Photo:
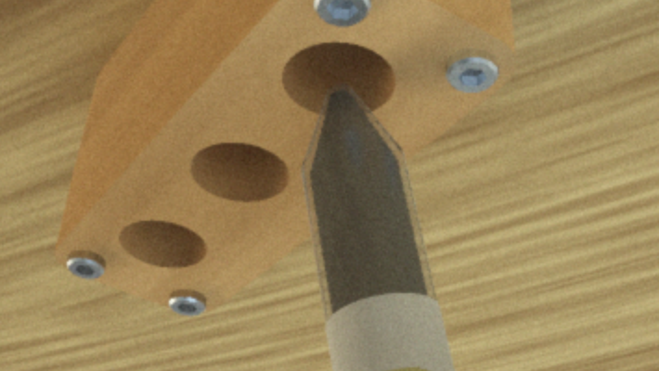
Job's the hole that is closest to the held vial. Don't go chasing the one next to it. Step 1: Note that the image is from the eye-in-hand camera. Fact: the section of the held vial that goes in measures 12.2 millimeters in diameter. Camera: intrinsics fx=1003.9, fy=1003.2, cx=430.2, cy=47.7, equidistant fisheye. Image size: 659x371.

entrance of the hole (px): (338, 81)
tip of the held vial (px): (339, 91)
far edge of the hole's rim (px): (336, 117)
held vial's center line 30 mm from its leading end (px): (381, 311)
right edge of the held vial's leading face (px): (351, 90)
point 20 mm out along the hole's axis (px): (331, 216)
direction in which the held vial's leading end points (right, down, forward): [-0.20, -0.75, 0.63]
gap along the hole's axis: 1.3 mm
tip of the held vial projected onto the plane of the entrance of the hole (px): (339, 83)
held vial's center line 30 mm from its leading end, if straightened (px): (328, 307)
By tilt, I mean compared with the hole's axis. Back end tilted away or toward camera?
away
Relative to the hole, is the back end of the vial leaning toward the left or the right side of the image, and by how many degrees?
Toward the right side, 11 degrees
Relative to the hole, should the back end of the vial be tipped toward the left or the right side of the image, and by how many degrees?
Toward the left side, 11 degrees
